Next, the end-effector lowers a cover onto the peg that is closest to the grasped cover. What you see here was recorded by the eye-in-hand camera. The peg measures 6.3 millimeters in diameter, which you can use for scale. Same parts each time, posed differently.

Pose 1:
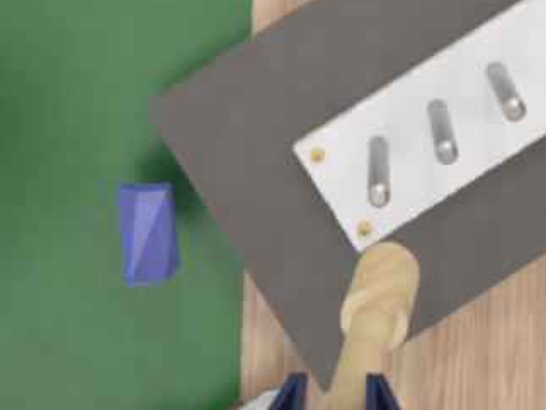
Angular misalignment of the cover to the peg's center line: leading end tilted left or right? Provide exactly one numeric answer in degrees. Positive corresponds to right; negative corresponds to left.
+11
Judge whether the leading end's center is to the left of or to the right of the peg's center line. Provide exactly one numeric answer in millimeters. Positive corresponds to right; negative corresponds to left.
+2.0
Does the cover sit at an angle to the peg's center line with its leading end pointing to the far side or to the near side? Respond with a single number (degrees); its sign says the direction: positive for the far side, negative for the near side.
-4
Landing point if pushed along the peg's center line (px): x=386, y=191

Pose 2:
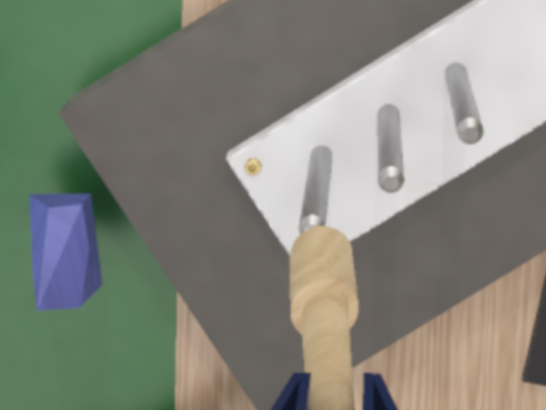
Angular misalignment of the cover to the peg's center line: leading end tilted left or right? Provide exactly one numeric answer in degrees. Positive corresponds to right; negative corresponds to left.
-6
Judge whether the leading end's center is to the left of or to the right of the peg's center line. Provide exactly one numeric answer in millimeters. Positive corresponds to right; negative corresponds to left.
+2.7
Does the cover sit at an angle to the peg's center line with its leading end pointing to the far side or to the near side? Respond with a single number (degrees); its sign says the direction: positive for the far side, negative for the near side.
-4
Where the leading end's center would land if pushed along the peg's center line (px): x=323, y=231

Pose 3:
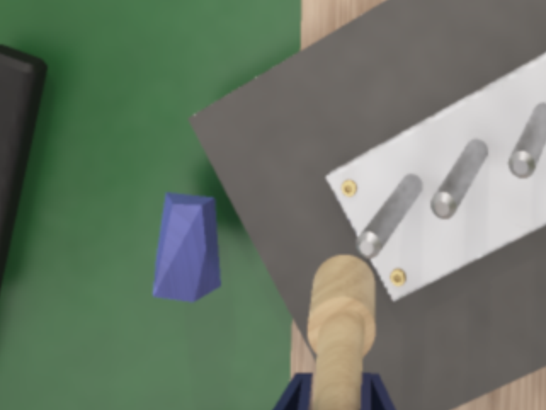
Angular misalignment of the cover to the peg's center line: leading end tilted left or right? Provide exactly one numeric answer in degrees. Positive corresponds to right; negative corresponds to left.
-18
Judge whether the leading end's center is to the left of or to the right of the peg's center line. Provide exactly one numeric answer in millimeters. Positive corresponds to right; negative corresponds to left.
-0.2
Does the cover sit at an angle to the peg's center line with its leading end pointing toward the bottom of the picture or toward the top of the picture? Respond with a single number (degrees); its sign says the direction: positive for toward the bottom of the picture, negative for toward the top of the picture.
0
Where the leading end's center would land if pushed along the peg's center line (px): x=365, y=255

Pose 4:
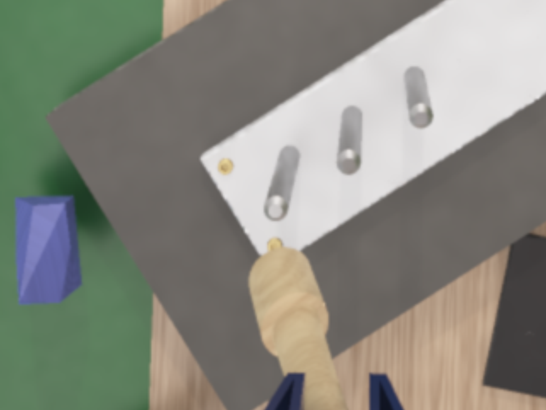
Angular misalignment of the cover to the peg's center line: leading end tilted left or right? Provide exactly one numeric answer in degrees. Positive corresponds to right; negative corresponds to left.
-15
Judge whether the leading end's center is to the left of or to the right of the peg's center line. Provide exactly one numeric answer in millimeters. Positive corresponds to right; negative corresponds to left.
+4.5
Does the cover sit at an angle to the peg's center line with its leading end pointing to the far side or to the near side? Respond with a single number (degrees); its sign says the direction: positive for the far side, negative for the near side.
-1
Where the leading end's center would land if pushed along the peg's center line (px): x=291, y=222

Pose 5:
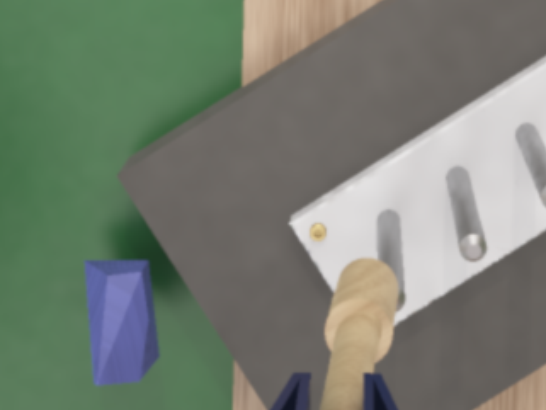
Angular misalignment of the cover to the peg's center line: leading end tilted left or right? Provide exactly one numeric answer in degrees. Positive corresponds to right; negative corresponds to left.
+5
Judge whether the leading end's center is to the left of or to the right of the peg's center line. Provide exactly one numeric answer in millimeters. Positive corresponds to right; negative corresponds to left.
-5.3
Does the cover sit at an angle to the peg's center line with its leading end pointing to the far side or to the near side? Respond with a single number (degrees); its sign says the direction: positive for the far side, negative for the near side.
+2
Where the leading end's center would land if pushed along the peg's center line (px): x=367, y=285

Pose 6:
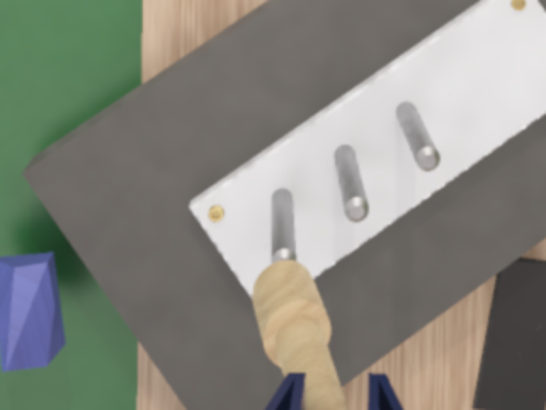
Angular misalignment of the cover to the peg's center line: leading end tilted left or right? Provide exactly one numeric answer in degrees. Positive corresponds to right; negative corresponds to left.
-8
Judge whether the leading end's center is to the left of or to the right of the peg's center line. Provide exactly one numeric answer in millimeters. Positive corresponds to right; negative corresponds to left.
-0.5
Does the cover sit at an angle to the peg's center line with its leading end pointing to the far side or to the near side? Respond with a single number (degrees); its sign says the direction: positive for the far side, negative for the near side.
0
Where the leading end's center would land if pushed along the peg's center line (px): x=281, y=240

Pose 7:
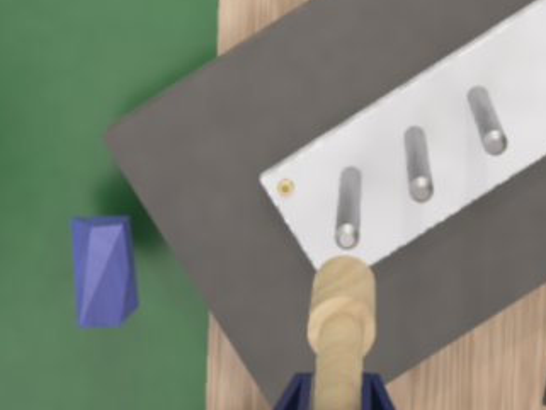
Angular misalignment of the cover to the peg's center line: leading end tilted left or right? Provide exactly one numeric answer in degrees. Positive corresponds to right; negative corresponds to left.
0
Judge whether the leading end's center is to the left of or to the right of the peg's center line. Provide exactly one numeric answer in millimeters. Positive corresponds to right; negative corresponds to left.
0.0
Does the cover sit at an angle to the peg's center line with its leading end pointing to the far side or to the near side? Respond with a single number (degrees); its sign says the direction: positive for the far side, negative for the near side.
0
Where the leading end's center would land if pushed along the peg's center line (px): x=346, y=240
